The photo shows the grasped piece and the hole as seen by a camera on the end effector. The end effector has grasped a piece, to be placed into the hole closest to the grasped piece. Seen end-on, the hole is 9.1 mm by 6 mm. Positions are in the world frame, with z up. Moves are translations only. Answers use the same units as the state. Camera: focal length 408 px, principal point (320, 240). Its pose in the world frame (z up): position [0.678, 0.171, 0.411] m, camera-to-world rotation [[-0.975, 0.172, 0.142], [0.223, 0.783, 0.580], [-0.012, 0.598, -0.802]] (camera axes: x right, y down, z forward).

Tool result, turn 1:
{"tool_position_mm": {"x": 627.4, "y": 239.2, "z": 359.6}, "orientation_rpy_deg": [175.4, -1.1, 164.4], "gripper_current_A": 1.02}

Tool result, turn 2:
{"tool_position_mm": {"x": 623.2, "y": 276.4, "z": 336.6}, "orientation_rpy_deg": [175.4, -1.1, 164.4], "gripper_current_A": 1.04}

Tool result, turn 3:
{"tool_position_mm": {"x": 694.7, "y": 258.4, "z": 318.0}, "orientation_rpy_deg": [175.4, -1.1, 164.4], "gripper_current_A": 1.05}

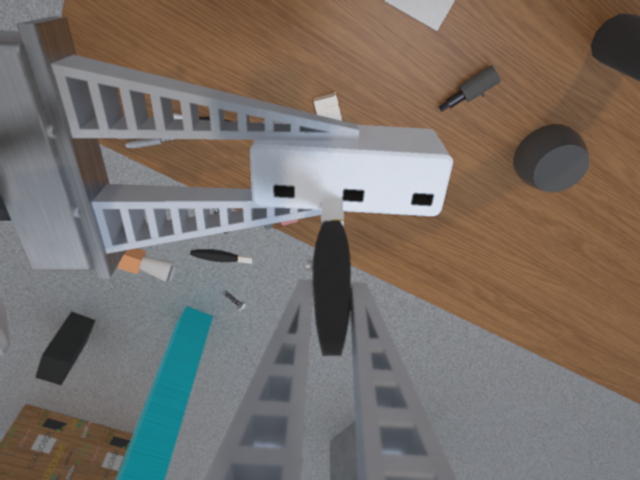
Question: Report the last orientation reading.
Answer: [175.4, -1.1, 164.4]
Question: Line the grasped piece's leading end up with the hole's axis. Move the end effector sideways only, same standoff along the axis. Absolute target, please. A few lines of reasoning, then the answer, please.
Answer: Now at {"x": 694.7, "y": 258.4, "z": 318.0}
Move by {"x": -9.2, "y": -2.0, "z": -0.1}
x: 694.7 - 9.2 = 685.5
y: 258.4 - 2.0 = 256.4
z: 318.0 - 0.1 = 317.9
So: {"x": 685.5, "y": 256.4, "z": 317.9}
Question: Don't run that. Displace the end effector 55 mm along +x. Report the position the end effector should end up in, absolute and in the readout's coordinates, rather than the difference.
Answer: {"x": 749.7, "y": 258.4, "z": 318.0}
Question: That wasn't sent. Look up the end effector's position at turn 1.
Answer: {"x": 627.4, "y": 239.2, "z": 359.6}
